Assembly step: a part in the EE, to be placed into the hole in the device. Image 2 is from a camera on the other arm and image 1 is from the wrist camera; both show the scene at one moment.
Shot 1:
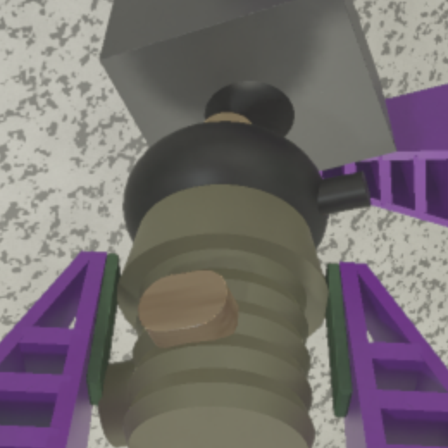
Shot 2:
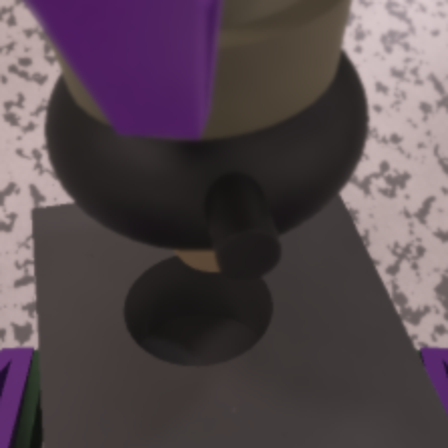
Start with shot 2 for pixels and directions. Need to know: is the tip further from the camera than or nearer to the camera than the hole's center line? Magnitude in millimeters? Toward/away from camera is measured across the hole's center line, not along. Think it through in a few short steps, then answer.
Shot 2: tip at (217, 241), hole at (198, 305)
Shot 1: tip at (227, 132), hole at (249, 116)
Let g be the gap along the axis, d the offset away from shot 2's camera, and s the offset to the right in shot 2
s ≈ 2.4 mm
In shot 2 it looks 7.1 mm out along the axis: 0.68 g + 0.73 d - 0.01 s = 7.1
In shot 1 it looks -4.0 mm across the axis (right is positive): -0.99 d - 0.16 s = -4.0
Solving: g = 6.6 mm, d = 3.7 mm
So: 3.7 mm further
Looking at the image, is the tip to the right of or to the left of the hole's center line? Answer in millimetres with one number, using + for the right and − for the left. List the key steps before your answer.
Tip at (217, 241), hole at (198, 305)
Gap along the axis ≈ 6.5 mm
Pushed straight in, it lands at (218, 281)
Its miss has a component of 20.7 px to the right
Scale that way ≈ 8.49 px/mm
Offset = 20.7 / 8.49 = 2.4 mm
So: 2.4
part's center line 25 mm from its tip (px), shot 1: (224, 243)
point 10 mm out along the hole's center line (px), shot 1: (249, 152)
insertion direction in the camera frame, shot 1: [0.04, -0.56, 0.83]
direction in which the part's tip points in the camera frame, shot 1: [0.05, -0.60, 0.80]
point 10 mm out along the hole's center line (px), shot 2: (195, 241)
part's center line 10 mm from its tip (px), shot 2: (211, 173)
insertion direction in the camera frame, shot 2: [0.01, 0.86, 0.51]
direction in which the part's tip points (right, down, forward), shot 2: [0.06, 0.87, 0.50]
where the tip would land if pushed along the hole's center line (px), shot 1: (228, 109)
